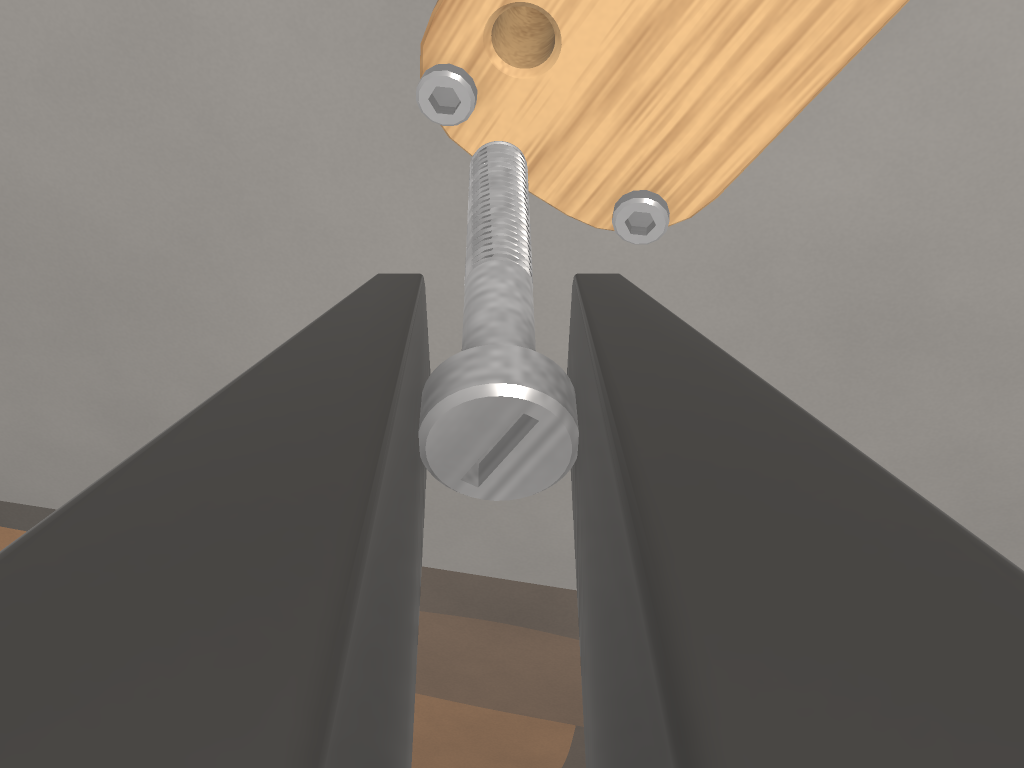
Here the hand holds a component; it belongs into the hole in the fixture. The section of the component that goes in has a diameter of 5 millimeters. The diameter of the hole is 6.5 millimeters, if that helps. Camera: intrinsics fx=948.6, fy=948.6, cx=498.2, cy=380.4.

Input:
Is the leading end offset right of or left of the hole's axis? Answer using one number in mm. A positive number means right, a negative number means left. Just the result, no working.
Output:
1.1

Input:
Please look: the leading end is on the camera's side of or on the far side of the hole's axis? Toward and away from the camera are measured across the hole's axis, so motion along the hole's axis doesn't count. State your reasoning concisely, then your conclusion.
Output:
Leading end at [498, 165], hole at [522, 41]
Gap along the axis ≈ 20.7 mm
Pushed straight in, it lands at [529, 57]
Its miss has a component of 12.9 px away from the camera
Scale that way ≈ 9.42 px/mm
Offset = 12.9 / 9.42 = 1.4 mm
=> Far side

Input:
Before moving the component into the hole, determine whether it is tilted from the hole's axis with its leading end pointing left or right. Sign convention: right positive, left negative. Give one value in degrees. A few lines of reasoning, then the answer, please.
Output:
Leading end at [498, 165]
30 mm back along its center line: [498, 396]
If it were straight, that would be at [428, 417]
The difference has a component of 60.5 px right
At about 15.93 px/mm, that's 60.5 / 15.93 = 3.8 mm
Its rear end leans asin(3.8 / 30) = 7° that way, so its leading end points left
=> -7

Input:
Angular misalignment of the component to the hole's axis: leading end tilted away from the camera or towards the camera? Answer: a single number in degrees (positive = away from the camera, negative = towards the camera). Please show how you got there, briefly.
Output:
Leading end at [498, 165]
30 mm back along its center line: [498, 396]
If it were straight, that would be at [428, 417]
The difference has a component of 34.7 px towards the camera
At about 10.86 px/mm, that's 34.7 / 10.86 = 3.2 mm
Its rear end leans asin(3.2 / 30) = 6° that way, so its leading end points away from the camera
=> 6
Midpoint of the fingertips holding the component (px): [498, 331]
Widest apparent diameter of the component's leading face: 56 px
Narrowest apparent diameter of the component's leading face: 50 px
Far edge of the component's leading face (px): [491, 190]
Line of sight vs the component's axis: 28°
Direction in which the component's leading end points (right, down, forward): [0.00, -0.65, 0.76]
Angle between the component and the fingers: 0°
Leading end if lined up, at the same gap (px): [490, 148]
